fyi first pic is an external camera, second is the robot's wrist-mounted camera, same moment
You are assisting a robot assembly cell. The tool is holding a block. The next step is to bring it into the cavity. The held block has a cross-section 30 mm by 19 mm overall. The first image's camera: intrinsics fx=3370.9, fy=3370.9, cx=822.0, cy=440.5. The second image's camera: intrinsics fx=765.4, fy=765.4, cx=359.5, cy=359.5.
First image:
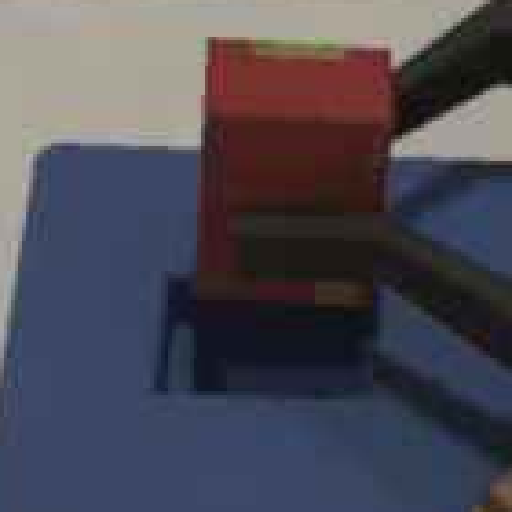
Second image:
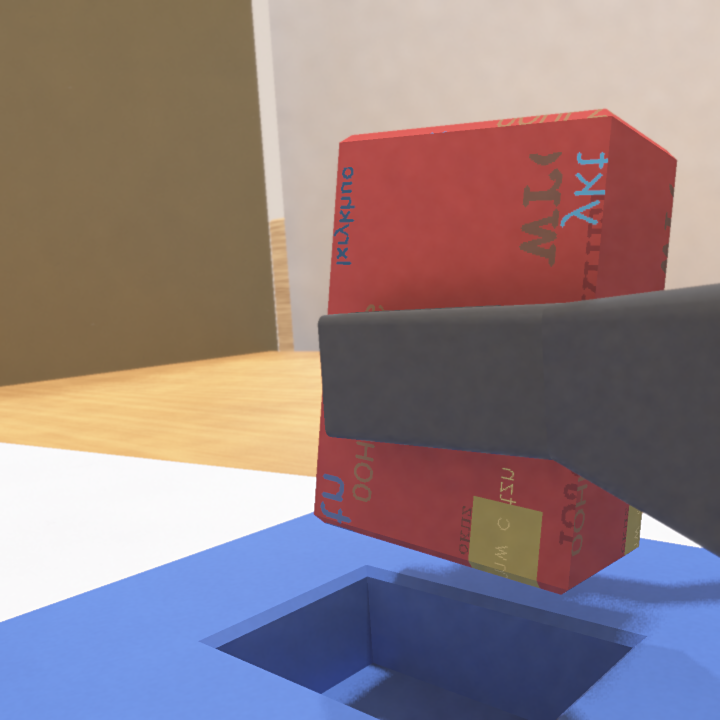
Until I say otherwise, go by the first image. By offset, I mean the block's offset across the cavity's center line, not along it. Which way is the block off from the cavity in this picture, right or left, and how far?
Right, 3.4 mm
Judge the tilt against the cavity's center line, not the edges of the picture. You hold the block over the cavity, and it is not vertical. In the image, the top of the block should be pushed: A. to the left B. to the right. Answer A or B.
A
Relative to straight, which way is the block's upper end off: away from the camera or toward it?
Its upper end is off away from the camera.
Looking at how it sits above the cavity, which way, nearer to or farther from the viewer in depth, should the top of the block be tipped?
Toward the viewer
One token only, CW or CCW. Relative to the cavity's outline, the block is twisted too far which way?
CCW
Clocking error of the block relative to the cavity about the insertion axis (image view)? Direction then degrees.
CCW 4 deg
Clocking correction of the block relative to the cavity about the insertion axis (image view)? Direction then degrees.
CW 4 deg
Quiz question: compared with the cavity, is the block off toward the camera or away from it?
Away from it
